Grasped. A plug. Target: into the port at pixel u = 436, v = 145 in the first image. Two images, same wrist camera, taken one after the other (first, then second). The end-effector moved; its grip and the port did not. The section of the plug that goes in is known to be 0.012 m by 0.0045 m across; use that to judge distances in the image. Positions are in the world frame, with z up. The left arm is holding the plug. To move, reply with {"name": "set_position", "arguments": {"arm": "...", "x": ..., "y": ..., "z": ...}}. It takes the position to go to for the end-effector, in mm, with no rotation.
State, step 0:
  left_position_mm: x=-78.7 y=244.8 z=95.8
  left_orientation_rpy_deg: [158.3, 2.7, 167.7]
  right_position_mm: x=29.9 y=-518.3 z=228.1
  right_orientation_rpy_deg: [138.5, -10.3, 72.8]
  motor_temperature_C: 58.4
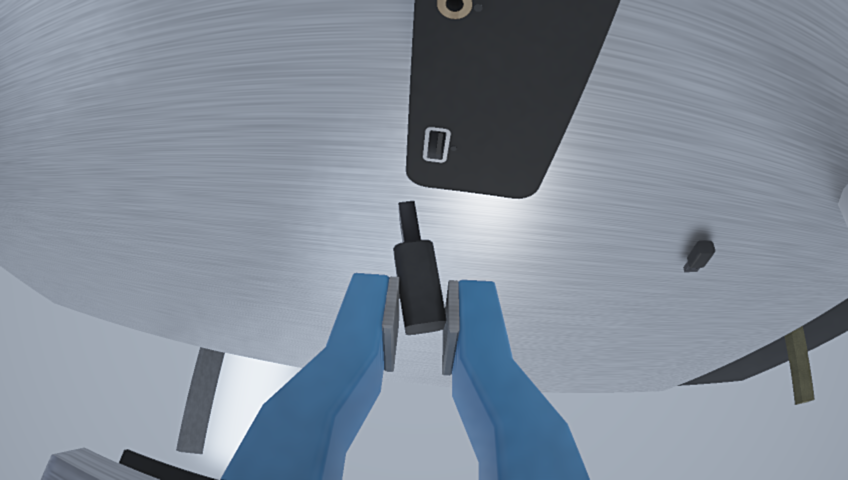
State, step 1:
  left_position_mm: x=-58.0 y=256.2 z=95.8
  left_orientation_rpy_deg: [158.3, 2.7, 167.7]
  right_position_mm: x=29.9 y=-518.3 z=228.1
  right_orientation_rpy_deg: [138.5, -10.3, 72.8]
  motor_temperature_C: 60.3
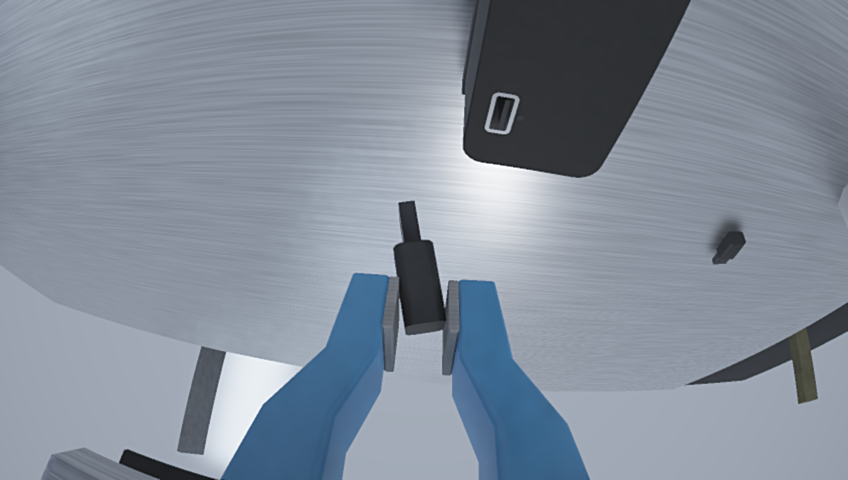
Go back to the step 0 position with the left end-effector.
{"name": "set_position", "arguments": {"arm": "left", "x": -78.7, "y": 244.8, "z": 95.8}}
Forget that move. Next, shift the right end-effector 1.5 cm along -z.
{"name": "set_position", "arguments": {"arm": "right", "x": 29.9, "y": -518.3, "z": 213.1}}
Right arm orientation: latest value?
[138.5, -10.3, 72.8]
